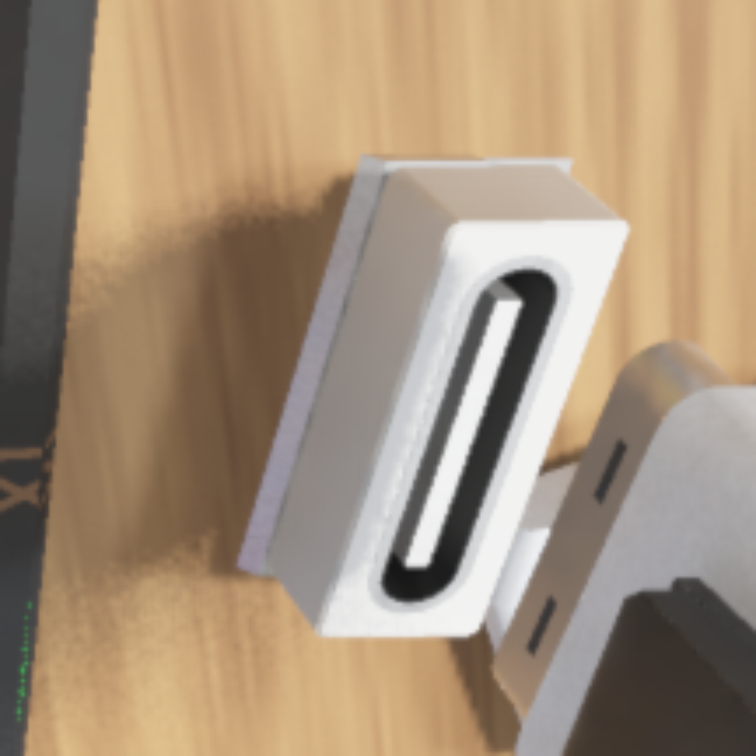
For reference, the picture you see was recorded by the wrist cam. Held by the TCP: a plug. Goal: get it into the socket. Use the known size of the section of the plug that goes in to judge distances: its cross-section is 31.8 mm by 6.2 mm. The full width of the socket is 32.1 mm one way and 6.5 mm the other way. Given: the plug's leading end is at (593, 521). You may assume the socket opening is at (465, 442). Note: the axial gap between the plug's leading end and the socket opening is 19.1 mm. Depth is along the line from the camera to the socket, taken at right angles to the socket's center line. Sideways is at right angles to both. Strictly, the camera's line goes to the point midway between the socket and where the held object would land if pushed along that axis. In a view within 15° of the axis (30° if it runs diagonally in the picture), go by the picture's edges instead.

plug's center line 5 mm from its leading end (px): (626, 561)
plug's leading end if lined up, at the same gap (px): (584, 573)
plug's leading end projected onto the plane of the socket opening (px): (472, 393)
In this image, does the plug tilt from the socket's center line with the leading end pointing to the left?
no
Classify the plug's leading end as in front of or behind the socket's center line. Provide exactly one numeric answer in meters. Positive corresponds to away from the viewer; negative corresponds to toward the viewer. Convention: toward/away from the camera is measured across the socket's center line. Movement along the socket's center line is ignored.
-0.0039
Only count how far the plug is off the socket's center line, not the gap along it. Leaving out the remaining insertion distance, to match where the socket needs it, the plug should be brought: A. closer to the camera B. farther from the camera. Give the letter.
B
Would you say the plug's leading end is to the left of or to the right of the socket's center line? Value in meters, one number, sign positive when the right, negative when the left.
+0.0028
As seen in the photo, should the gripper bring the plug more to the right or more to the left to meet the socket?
It should bring it more to the left.
